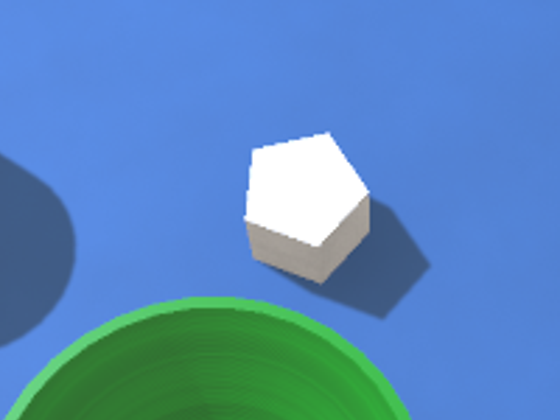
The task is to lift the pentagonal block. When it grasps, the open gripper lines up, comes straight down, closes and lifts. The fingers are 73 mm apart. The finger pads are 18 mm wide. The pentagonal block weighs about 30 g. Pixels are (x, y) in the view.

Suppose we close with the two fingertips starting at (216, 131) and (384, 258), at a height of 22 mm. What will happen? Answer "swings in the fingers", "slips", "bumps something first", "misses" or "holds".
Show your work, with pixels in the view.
Way in: clear.
The fingers overlap it by 10 mm from their tips.
Width at the pads: 37 mm
Once gripped, the pads press on it head-on.
Weight: about 30 g
Center of mass: (305, 208), 2 mm horizontally from the middle of where it's gripped
The pads can hold that.
Answer: holds
